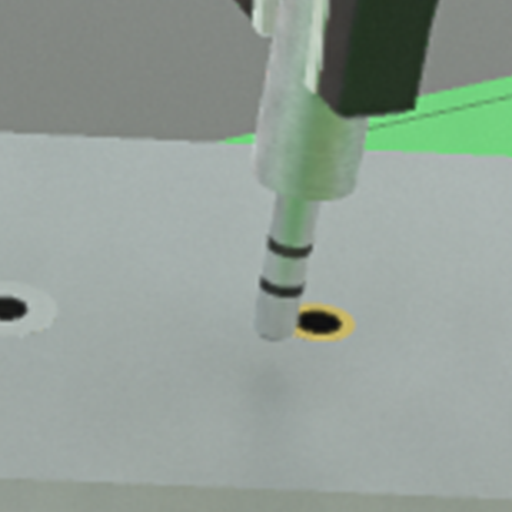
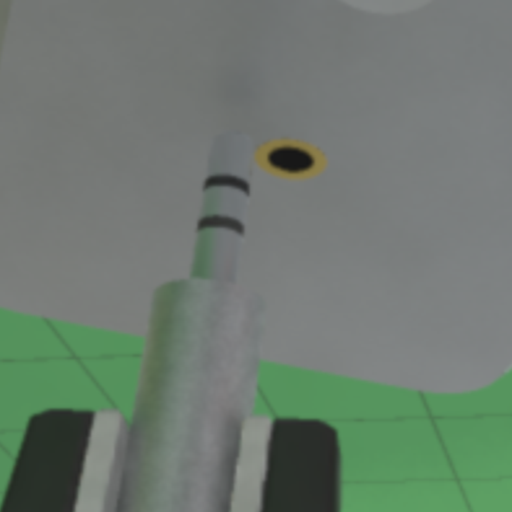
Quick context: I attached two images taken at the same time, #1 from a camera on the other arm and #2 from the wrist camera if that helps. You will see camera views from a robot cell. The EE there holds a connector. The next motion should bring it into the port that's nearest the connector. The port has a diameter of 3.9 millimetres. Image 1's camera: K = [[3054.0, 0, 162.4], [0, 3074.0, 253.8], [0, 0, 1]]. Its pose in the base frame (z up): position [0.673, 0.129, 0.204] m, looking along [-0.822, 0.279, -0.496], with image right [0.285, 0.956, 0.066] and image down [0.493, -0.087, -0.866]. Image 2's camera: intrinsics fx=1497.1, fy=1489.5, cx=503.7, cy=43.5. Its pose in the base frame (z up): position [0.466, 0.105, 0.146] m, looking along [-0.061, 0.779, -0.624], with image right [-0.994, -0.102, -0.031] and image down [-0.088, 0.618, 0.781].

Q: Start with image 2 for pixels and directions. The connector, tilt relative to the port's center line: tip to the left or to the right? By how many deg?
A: 1° left

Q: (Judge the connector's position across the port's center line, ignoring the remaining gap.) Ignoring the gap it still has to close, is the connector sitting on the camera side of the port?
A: Yes

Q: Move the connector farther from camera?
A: Yes

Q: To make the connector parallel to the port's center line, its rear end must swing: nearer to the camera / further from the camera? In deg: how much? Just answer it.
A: 5° nearer
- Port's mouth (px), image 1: x=318, y=322
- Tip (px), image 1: x=272, y=333
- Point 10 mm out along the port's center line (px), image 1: x=329, y=214
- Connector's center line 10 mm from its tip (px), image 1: x=294, y=221
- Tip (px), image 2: x=234, y=138
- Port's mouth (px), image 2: x=290, y=159
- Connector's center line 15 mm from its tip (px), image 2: x=207, y=314
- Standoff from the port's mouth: 2 mm
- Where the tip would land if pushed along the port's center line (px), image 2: x=237, y=117
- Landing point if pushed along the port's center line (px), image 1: x=270, y=356
